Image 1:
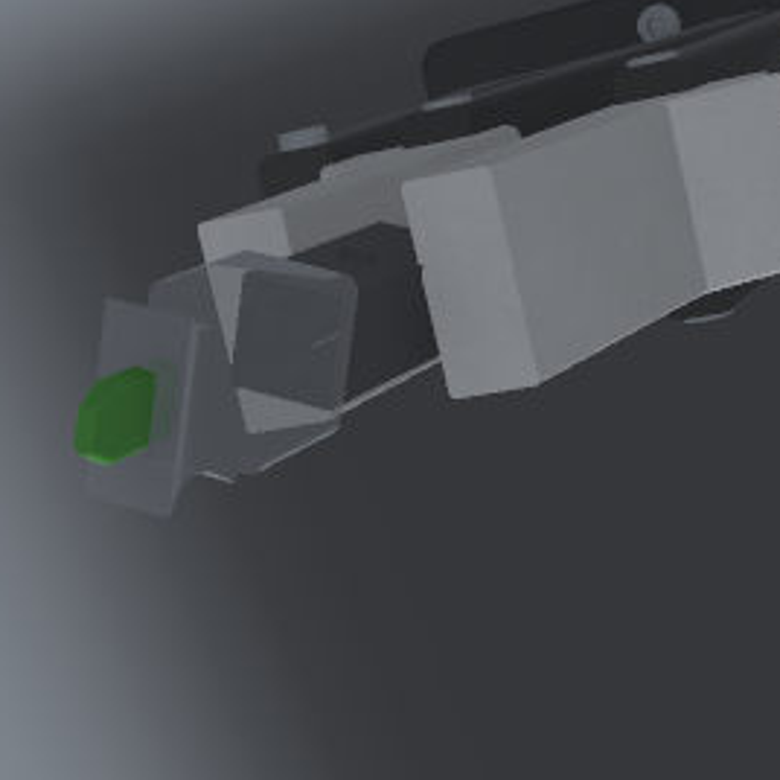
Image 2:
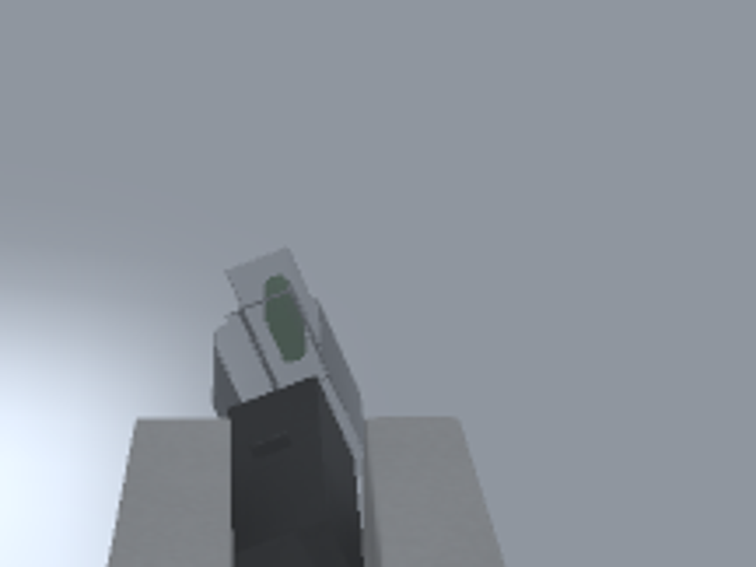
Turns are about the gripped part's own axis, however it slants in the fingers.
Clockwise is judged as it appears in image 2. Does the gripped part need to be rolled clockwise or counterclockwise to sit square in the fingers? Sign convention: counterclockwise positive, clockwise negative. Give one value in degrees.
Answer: -23
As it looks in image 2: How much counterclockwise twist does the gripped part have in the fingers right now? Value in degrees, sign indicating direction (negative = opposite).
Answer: 23
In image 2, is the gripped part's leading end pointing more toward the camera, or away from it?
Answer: Away
